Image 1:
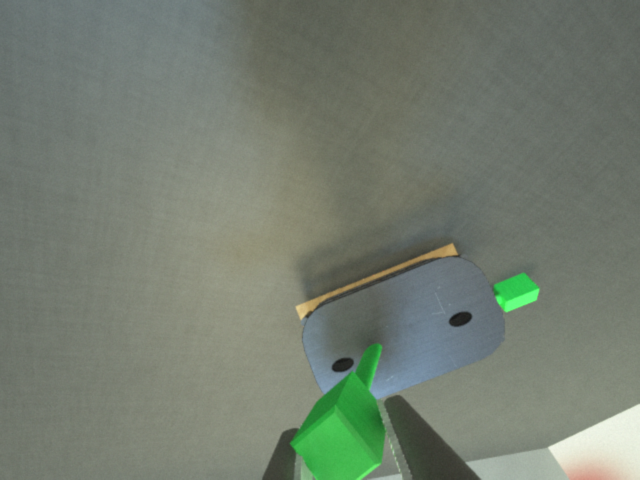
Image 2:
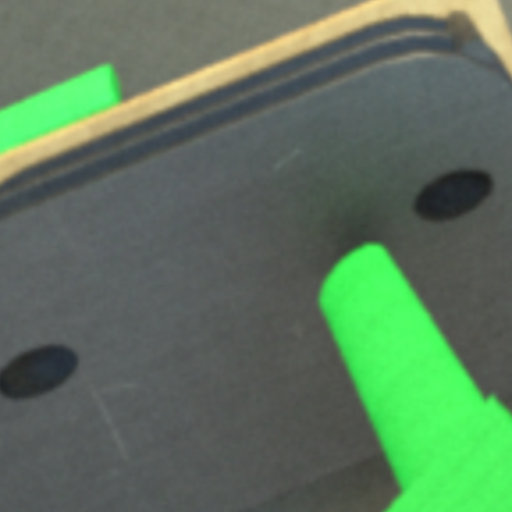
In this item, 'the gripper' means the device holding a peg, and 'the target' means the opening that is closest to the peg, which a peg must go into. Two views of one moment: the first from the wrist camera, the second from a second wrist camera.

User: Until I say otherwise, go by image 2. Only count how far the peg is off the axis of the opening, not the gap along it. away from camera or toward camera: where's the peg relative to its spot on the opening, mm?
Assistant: away from camera, 6.8 mm
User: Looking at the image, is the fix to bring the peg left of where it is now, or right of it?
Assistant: The fix is to bring it right.
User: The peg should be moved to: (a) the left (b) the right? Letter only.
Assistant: b
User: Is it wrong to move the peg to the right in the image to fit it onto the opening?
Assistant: No
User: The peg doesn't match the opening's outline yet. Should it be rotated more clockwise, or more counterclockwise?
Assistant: It should be rotated more clockwise.
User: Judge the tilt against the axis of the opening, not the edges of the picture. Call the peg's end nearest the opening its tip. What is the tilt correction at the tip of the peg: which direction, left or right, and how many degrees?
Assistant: Right, 11°
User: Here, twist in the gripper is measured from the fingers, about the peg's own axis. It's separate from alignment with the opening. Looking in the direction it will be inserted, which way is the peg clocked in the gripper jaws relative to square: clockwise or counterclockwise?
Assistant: Counterclockwise
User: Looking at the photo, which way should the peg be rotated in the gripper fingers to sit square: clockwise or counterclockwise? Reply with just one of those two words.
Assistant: clockwise
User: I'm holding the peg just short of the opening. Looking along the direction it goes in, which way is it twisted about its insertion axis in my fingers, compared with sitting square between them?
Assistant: Counterclockwise
